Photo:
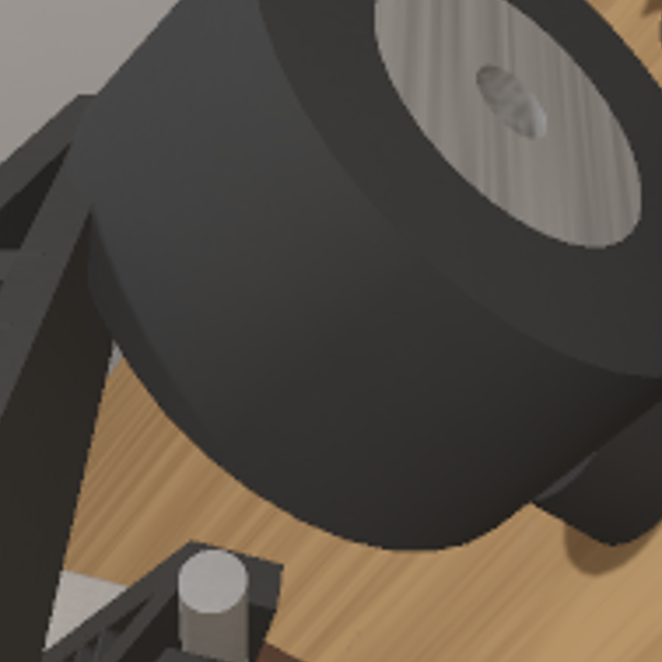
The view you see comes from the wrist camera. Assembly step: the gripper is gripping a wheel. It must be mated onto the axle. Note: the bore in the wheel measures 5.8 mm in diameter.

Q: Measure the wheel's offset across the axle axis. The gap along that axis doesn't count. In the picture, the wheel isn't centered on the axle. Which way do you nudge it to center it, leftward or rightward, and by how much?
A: Leftward, 8 mm

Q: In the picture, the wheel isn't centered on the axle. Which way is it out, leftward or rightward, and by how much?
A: Rightward, 8 mm

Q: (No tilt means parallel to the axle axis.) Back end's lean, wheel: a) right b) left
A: a

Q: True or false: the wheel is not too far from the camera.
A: False

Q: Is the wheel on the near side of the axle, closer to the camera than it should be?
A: No

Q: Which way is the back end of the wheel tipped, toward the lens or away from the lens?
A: Away from the lens

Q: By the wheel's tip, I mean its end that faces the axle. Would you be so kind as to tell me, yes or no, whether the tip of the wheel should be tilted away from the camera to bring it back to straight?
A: Yes

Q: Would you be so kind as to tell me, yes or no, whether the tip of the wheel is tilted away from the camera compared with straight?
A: No
